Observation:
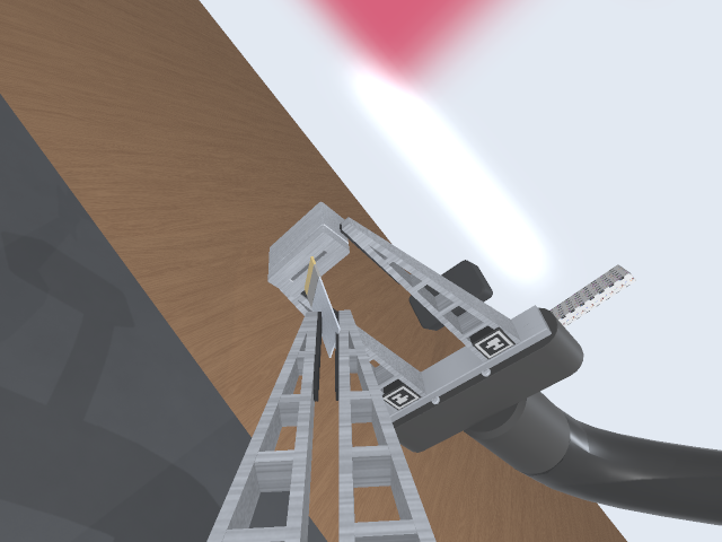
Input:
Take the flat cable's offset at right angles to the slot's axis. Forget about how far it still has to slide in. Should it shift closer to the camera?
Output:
No
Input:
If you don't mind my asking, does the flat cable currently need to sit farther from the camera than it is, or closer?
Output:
farther
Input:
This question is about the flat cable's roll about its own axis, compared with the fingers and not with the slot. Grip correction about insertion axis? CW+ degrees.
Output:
-13°
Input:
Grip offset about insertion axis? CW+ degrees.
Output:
+13°
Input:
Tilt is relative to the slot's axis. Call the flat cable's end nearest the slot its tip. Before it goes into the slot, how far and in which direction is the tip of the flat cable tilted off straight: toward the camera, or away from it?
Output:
14° toward the camera
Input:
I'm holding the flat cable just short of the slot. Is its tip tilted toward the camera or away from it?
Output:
Toward the camera.
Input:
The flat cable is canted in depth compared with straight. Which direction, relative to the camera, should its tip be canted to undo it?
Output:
Away from the camera
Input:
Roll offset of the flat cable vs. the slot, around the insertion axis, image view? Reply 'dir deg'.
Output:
ccw 37
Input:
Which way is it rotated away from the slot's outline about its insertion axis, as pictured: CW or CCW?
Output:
CCW
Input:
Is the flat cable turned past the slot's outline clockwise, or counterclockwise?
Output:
counterclockwise
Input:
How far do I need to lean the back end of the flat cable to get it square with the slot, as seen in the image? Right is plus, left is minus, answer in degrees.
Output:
-14°
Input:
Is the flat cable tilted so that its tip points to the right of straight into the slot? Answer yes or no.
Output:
no
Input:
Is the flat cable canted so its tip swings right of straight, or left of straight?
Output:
Left
